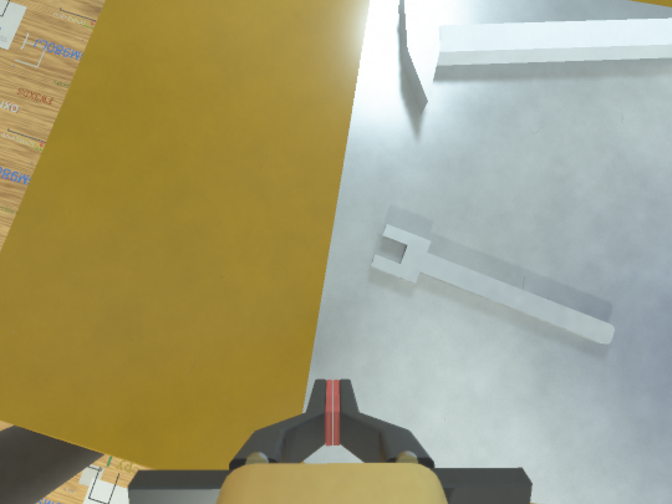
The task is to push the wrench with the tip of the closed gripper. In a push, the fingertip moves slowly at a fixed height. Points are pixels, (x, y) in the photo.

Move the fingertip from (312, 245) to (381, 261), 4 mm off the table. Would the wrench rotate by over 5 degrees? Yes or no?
No
